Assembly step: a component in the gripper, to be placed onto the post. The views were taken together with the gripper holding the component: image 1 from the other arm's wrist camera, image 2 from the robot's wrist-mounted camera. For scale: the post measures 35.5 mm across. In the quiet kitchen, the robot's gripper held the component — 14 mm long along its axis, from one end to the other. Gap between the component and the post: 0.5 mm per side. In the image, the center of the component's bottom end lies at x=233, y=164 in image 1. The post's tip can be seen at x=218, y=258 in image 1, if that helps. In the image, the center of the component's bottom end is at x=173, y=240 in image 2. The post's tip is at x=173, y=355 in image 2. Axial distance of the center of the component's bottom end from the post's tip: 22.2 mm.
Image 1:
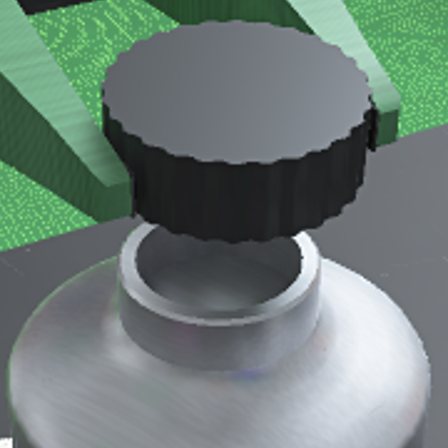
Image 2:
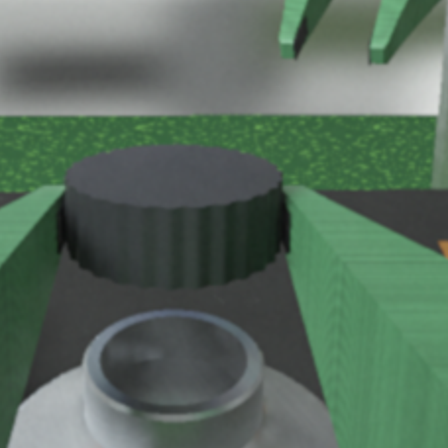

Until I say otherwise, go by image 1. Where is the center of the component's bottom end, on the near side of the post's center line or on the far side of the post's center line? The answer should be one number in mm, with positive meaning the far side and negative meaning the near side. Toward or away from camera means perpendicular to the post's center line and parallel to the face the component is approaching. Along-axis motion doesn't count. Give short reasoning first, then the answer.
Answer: Image 1: lower end at x=233, y=164, post at x=218, y=258
Image 2: lower end at x=173, y=240, post at x=173, y=355
Let g be the gap along the axis, d the offset away from image 1's camera, and s the offset to the right in image 1
s ≈ 2.3 mm
In image 1 it looks 15.1 mm out along the axis: 0.81 g + 0.59 d = 15.1
In image 2 it looks 21.3 mm out along the axis: 0.83 g - 0.5 d + 0.26 s = 21.3
Solving: g = 22.1 mm, d = -4.7 mm
Answer: -4.7
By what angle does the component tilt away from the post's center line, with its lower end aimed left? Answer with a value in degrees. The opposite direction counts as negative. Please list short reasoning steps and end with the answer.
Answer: Lower end at x=233, y=164
10 mm back along its center line: x=235, y=111
If it were straight, that would be at x=234, y=109
The difference has a component of 1.0 px right
At about 6.39 px/mm, that's 1.0 / 6.39 = 0.2 mm
Its rear end leans asin(0.2 / 10) = 1° that way, so its lower end points left
Answer: 1
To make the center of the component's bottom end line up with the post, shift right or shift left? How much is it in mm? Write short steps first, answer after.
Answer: Lower end at x=233, y=164, post at x=218, y=258
Gap along the axis ≈ 22.2 mm
Pushed straight on, it lands at x=232, y=274
Its miss has a component of 13.6 px right
Scale that way ≈ 5.82 px/mm
Offset = 13.6 / 5.82 = 2.3 mm
Answer: Left, 2.3 mm
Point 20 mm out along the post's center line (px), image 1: x=219, y=160
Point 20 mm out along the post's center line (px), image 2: x=173, y=262
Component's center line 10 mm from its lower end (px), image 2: x=173, y=192
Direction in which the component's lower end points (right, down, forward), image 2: [0.00, 0.98, 0.18]
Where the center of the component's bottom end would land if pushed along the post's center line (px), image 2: x=173, y=340
